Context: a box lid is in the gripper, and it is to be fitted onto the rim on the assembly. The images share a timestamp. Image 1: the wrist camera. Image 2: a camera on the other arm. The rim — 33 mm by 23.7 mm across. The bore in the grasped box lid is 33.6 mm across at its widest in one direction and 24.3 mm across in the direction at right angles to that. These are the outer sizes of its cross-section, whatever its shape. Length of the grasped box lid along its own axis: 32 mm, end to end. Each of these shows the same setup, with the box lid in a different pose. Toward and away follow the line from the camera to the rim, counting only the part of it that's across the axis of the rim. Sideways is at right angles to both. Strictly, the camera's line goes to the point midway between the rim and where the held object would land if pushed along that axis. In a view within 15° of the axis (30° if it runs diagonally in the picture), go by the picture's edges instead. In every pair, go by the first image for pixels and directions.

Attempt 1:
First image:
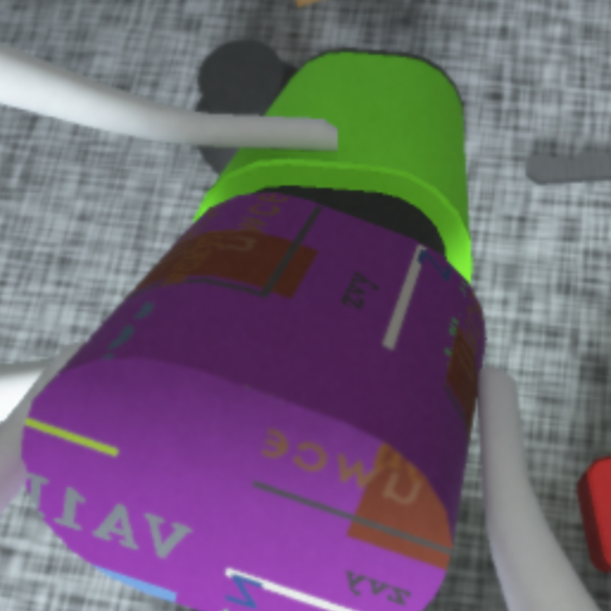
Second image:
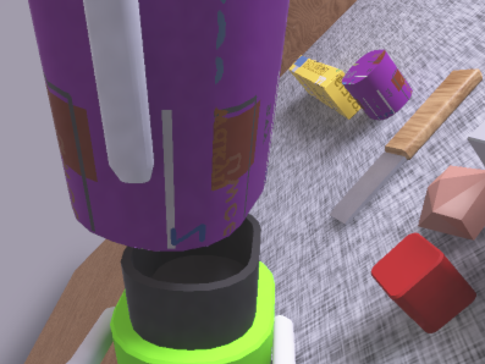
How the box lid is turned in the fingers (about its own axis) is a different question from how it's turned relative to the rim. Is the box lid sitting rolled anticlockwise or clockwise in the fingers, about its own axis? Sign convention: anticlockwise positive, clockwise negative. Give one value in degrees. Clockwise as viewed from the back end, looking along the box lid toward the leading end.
-15
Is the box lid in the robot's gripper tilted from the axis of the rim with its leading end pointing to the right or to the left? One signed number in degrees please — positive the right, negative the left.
6
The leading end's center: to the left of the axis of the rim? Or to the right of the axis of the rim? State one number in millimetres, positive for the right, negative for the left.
1.4
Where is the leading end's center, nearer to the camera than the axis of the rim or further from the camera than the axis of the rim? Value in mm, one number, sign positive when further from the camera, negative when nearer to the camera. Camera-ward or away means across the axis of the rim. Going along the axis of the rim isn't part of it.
-3.8
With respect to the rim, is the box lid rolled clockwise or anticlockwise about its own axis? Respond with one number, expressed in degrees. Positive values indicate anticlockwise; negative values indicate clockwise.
-15
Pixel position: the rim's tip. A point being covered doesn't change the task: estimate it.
(319, 307)
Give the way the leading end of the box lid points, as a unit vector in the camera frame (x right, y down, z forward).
[0.13, -0.52, 0.85]

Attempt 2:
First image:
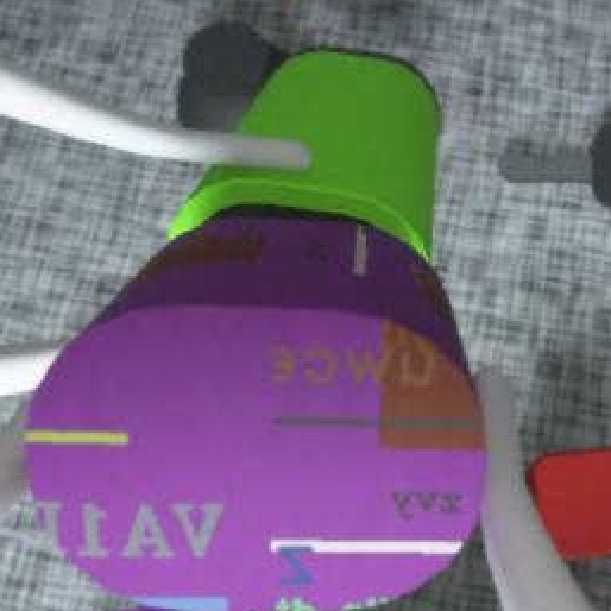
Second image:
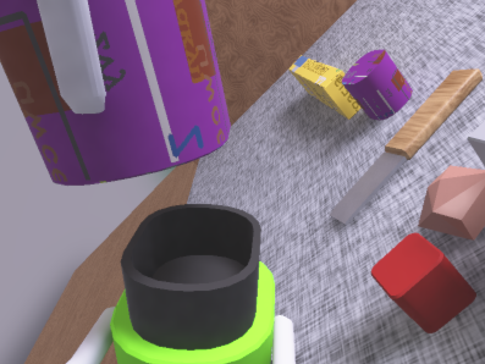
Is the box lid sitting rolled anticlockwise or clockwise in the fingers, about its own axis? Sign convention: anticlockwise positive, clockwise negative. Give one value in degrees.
0
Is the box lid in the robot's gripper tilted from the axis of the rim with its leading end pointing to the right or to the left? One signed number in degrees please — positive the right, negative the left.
-1
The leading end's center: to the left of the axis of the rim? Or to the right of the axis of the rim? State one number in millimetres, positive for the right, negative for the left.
1.9
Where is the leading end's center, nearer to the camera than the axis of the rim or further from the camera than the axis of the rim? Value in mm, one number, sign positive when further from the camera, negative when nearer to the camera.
-8.7
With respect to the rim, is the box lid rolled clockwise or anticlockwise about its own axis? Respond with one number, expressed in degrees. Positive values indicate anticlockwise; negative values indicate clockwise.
4
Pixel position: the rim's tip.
(284, 321)
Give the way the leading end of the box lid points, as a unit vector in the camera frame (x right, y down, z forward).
[-0.09, -0.32, 0.94]

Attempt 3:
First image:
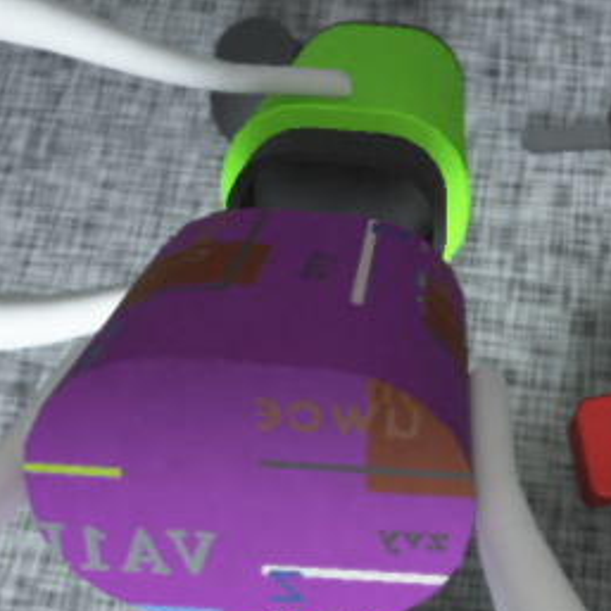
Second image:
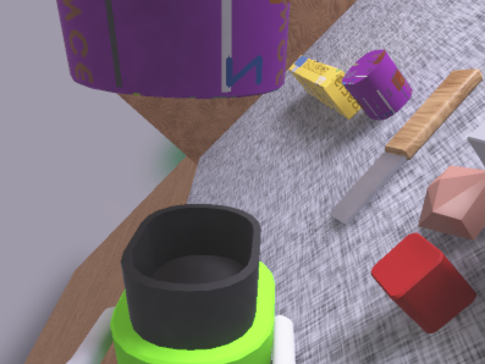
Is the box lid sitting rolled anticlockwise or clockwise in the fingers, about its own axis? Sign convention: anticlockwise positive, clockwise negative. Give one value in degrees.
0
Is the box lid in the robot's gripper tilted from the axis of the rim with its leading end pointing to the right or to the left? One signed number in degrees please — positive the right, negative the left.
0
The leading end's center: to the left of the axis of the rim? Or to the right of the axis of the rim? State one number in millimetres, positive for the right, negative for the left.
0.0
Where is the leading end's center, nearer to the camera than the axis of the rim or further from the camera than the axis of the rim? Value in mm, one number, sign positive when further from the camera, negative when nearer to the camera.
0.0
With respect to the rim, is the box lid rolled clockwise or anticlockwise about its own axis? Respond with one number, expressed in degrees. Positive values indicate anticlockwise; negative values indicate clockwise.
0
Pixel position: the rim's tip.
(336, 231)
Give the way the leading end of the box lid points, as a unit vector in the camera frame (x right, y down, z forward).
[0.00, -0.47, 0.88]
